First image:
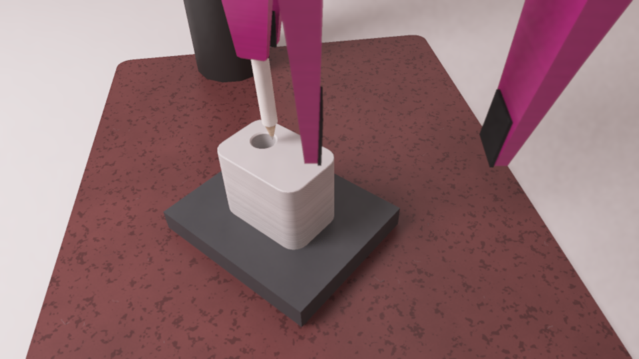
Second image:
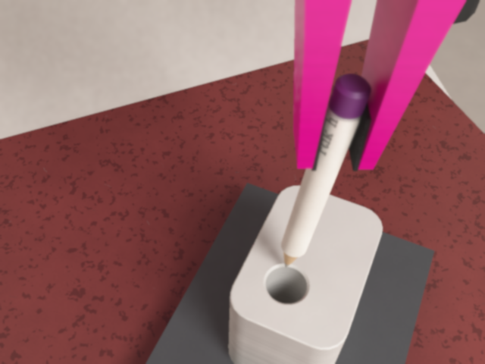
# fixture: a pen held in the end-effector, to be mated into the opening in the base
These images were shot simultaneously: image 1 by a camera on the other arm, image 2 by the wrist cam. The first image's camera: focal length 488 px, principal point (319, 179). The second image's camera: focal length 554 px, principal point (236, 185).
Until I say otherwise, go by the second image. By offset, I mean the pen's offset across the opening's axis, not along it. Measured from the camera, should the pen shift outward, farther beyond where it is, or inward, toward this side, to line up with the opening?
Inward
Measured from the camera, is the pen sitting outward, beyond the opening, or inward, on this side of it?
Outward
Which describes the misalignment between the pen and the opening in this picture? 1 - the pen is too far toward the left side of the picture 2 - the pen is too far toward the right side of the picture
1
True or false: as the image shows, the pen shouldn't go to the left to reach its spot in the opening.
True
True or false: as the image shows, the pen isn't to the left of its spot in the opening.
False
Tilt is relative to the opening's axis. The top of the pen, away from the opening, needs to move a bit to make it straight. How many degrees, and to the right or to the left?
5.2° to the left
